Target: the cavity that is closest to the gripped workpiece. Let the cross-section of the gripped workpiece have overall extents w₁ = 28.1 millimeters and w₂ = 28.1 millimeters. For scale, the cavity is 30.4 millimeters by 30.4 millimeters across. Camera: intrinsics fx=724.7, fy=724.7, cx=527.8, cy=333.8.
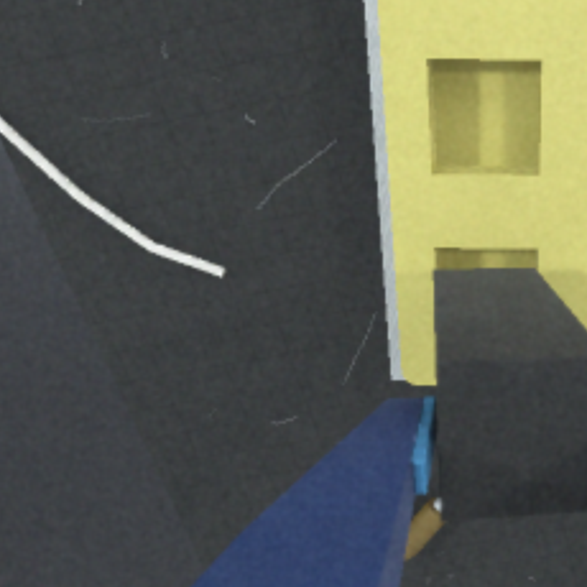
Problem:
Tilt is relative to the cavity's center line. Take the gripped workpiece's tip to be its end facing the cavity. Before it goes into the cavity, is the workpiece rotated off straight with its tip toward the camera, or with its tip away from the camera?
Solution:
It's rotated with its tip away from the camera.
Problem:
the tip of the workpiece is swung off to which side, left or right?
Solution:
left
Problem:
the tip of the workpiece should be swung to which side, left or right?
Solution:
right
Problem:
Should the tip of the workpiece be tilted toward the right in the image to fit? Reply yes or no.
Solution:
yes
